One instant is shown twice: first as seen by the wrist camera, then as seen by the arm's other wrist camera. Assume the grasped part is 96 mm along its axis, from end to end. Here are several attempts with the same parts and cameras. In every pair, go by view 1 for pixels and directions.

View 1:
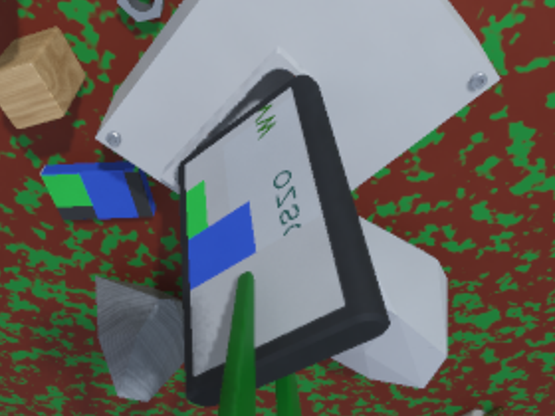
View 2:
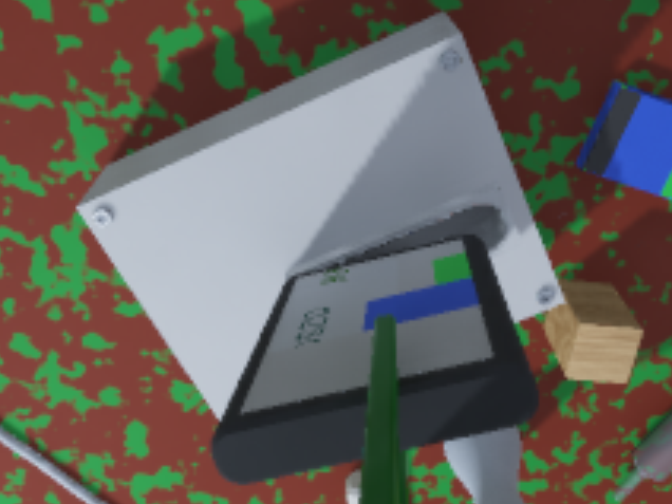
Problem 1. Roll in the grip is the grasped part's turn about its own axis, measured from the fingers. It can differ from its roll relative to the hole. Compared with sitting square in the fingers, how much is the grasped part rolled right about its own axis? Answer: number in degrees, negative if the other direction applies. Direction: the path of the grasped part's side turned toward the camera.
-9
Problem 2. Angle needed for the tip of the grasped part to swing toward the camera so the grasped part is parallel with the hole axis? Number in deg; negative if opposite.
-6
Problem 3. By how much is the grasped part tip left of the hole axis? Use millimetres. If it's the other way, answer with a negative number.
-3.5
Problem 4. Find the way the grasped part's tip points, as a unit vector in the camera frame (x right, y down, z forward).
[-0.12, -0.82, 0.56]

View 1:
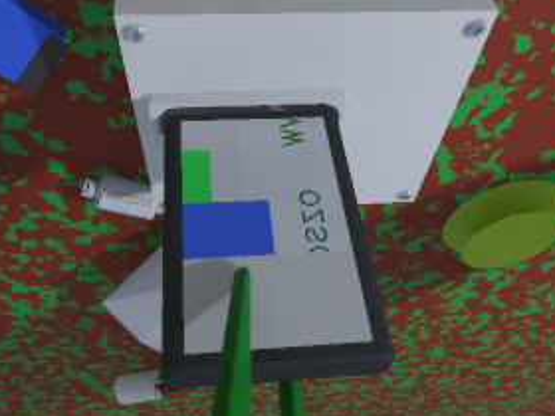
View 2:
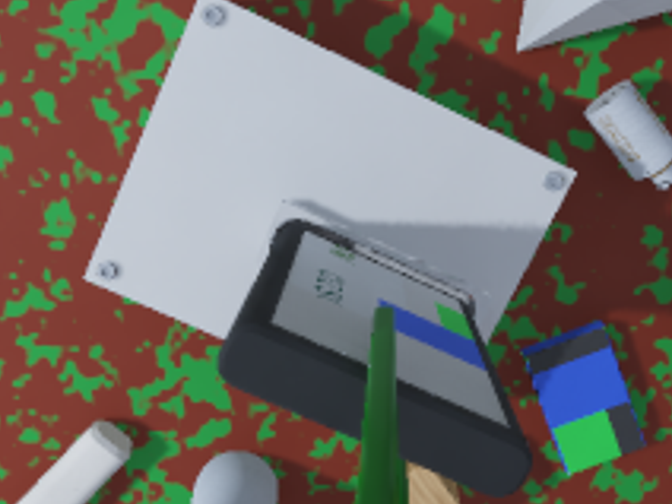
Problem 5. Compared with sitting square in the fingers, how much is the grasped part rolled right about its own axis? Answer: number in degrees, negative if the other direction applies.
31
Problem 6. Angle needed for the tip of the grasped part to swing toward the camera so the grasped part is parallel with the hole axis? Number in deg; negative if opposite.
0
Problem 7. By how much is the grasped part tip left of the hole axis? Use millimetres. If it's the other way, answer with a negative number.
-0.7
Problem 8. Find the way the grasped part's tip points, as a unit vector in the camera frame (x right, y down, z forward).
[-0.09, -0.85, 0.51]

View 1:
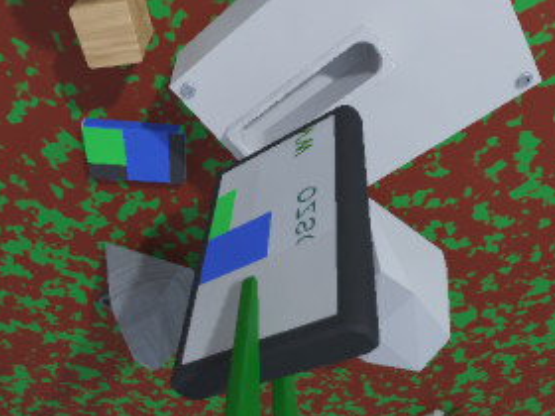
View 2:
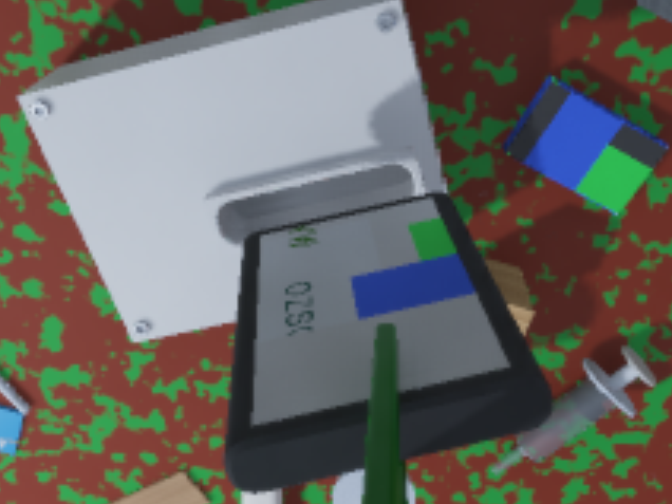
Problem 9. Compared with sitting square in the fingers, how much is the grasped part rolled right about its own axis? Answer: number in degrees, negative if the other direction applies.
-5
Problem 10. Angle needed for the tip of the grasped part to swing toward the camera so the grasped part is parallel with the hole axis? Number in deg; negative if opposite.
-4
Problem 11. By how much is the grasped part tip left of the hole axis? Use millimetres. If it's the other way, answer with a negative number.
10.9
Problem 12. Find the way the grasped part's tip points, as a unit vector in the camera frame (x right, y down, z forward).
[0.08, -0.76, 0.65]

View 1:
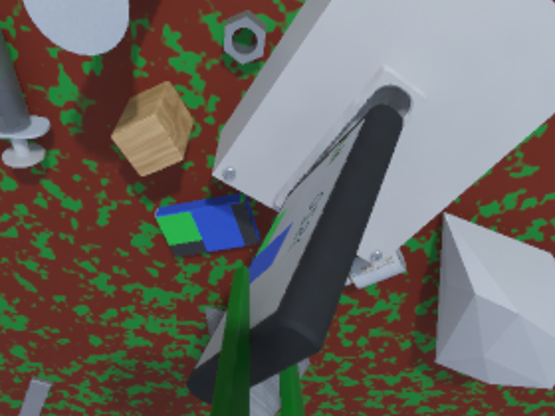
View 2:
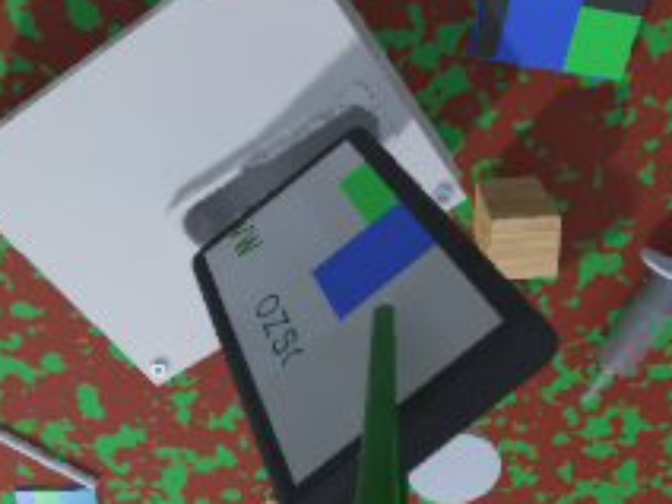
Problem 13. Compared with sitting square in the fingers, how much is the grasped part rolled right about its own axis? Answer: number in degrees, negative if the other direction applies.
-29
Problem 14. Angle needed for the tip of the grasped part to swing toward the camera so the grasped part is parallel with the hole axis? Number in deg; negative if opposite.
0
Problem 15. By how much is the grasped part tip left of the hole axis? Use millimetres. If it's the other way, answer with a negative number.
2.0
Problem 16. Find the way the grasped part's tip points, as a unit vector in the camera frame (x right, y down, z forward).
[0.36, -0.71, 0.60]
